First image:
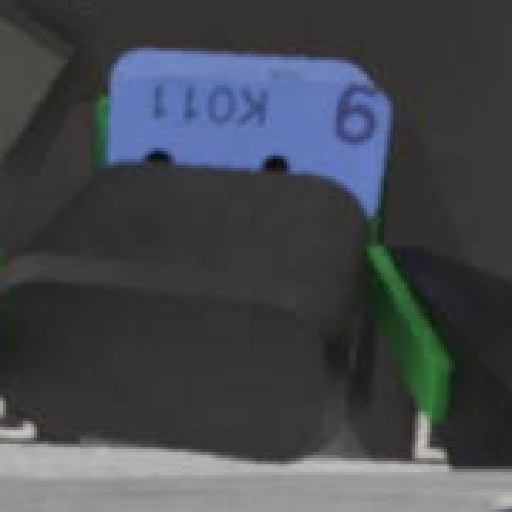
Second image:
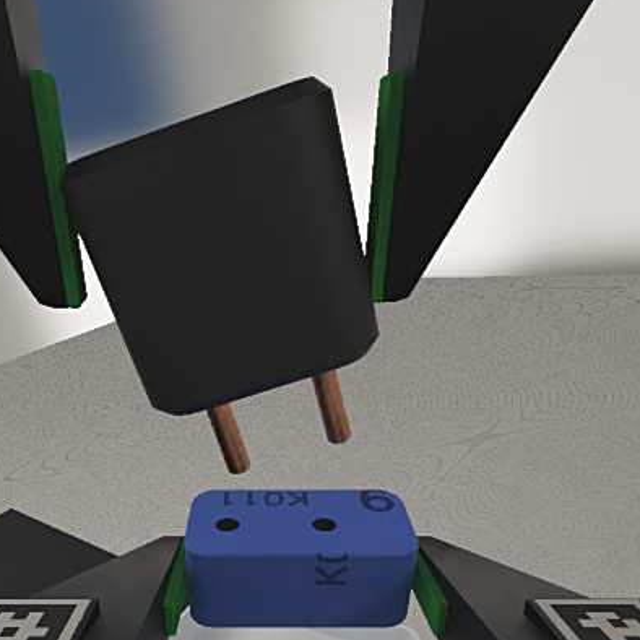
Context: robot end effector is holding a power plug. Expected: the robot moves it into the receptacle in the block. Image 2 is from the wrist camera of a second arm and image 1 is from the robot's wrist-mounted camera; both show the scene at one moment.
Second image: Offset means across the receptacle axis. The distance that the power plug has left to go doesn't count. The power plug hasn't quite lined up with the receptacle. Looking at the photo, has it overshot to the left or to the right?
It has overshot to the right.
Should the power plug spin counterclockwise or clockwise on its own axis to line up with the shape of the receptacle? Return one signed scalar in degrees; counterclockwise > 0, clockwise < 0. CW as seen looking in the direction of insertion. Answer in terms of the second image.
-4
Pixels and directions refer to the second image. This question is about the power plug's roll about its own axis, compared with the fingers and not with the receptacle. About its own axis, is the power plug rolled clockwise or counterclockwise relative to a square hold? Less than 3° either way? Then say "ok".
ok
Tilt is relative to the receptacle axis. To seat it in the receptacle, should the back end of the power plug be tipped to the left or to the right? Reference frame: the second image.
right
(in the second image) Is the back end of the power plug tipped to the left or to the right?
left
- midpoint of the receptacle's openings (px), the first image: (216, 166)
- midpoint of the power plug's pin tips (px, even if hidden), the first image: (242, 199)
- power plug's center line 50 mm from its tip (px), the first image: (158, 354)
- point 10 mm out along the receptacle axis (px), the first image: (222, 186)
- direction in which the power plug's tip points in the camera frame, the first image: [0.29, -0.32, 0.90]
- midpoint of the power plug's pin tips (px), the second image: (289, 454)
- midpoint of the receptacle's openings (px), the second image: (275, 524)
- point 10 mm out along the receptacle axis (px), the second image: (276, 479)
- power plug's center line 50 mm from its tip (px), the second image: (196, 148)
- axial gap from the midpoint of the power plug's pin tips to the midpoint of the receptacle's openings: 15.2 mm
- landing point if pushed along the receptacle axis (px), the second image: (288, 524)
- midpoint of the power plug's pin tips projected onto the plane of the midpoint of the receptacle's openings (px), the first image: (231, 166)
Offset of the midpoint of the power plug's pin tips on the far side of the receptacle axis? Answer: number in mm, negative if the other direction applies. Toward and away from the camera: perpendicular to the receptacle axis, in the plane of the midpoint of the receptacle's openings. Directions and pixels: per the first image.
+0.8
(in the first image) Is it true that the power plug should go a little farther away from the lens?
No
